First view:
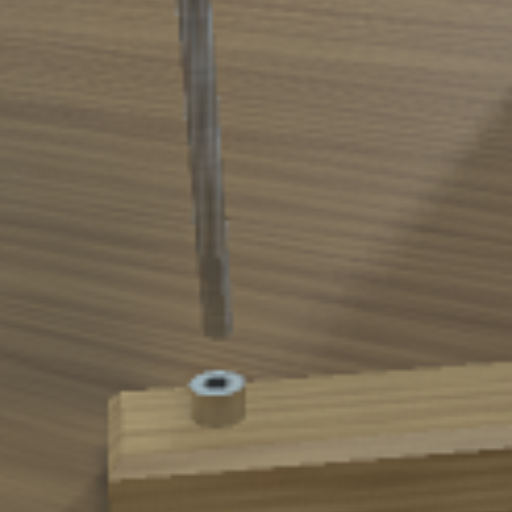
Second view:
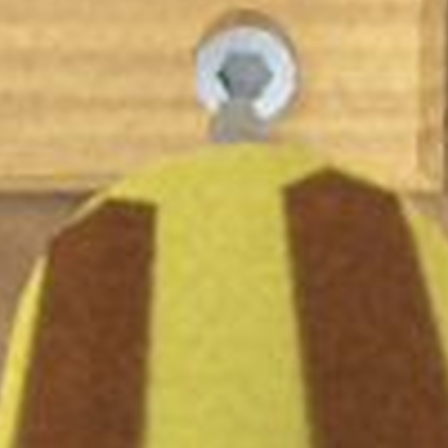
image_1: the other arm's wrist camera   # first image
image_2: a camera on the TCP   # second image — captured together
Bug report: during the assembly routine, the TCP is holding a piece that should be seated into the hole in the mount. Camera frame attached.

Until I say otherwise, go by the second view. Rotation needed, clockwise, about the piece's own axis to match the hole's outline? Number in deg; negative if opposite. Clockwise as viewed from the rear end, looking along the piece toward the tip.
0
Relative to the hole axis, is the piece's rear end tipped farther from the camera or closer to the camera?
Closer
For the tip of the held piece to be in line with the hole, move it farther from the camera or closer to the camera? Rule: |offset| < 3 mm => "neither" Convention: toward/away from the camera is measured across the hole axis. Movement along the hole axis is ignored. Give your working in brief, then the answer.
The second view: tip at (236,121), hole at (244,75)
The first view: tip at (218,334), hole at (217,383)
Let g be the gap along the axis, d the offset away from the second view's camera, and s the offset to the right in the second view
s ≈ -0.5 mm
In the second view it looks 2.7 mm out along the axis: 0.29 g + 0.96 d = 2.7
In the first view it looks 5.3 mm out along the axis: 0.9 g + 0.44 d - 0.02 s = 5.3
Solving: g = 5.3 mm, d = 1.2 mm
Final answer: neither
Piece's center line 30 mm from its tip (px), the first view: (198,68)
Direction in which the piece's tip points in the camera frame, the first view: [0.05, 0.84, 0.54]
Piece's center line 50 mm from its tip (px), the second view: (251,389)
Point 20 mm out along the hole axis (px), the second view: (245,182)
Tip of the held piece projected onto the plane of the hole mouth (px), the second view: (236,94)
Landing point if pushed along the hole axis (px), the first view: (221,378)
